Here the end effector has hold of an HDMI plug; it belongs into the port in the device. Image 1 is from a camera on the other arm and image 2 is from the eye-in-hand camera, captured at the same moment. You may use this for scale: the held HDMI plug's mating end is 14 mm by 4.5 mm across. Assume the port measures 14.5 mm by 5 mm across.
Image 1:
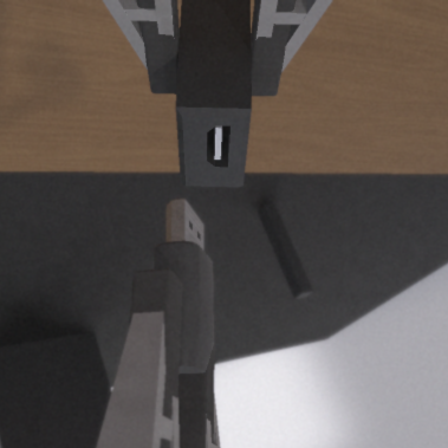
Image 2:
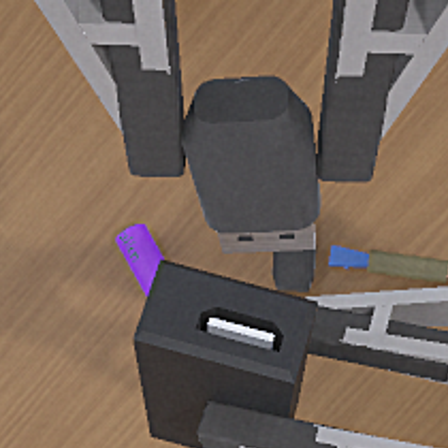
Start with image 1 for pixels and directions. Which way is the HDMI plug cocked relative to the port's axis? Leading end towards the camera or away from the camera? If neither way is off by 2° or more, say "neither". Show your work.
Leading end at (184, 212)
30 mm back along its center line: (184, 358)
If it were straight, that would be at (178, 352)
The difference has a component of 7.1 px away from the camera
At about 1.58 px/mm, that's 7.1 / 1.58 = 4.5 mm
Its rear end leans asin(4.5 / 30) = 9° that way, so its leading end points towards the camera
Answer: towards
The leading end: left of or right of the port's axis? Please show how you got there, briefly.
Leading end at (184, 212), port at (218, 147)
Gap along the axis ≈ 18.2 mm
Pushed straight in, it lands at (187, 140)
Its miss has a component of 30.8 px left
Scale that way ≈ 4.55 px/mm
Offset = 30.8 / 4.55 = 6.8 mm
Answer: left
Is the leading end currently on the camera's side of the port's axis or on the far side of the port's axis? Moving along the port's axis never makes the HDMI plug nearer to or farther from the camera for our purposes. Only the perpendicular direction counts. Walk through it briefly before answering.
Image 1: leading end at (184, 212), port at (218, 147)
Image 2: leading end at (269, 239), port at (241, 327)
Let g be the gap along the axis, d the offset away from image 1's camera, and s the offset to the right in image 1
s ≈ -6.8 mm
In image 1 it looks 13.1 mm out along the axis: 0.79 g + 0.61 d + 0.02 s = 13.1
In image 2 it looks 3.6 mm across the axis (right is positive): -0.97 d - 0.25 s = 3.6
Solving: g = 18.3 mm, d = -2.0 mm
Answer: camera's side
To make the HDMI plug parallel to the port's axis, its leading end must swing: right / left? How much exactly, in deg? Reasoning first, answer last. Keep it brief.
Leading end at (184, 212)
30 mm back along its center line: (184, 358)
If it were straight, that would be at (178, 352)
The difference has a component of 5.6 px right
At about 5.34 px/mm, that's 5.6 / 5.34 = 1.0 mm
Its rear end leans asin(1.0 / 30) = 2° that way, so its leading end points left
Answer: right, 2°
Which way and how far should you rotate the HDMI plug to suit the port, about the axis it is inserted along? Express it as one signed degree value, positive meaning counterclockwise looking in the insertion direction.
-15°
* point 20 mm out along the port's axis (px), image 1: (216, 226)
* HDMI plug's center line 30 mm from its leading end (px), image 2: (243, 111)
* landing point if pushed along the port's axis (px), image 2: (264, 295)
